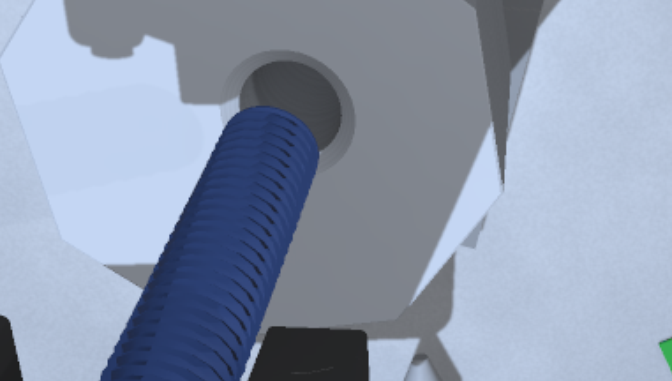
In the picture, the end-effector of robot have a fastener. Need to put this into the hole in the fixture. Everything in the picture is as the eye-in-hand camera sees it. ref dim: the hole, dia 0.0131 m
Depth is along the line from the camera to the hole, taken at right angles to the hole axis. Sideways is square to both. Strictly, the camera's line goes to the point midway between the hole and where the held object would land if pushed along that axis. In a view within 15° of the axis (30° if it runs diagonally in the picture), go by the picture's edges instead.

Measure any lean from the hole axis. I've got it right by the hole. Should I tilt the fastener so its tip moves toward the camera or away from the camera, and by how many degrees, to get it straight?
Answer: Tip away from the camera, 8°

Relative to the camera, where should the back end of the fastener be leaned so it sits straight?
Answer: Toward the camera

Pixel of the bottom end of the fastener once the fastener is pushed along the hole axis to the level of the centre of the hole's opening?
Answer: [287, 112]

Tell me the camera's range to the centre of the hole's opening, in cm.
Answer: 18.3 cm

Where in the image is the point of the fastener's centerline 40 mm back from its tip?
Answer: [185, 348]

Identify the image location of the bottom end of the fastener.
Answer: [271, 147]

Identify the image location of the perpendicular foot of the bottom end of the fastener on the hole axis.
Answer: [271, 151]

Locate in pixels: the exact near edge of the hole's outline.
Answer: [308, 71]

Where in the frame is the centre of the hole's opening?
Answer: [288, 115]

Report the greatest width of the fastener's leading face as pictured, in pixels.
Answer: 100 px

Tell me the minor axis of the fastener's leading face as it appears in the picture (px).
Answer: 80 px
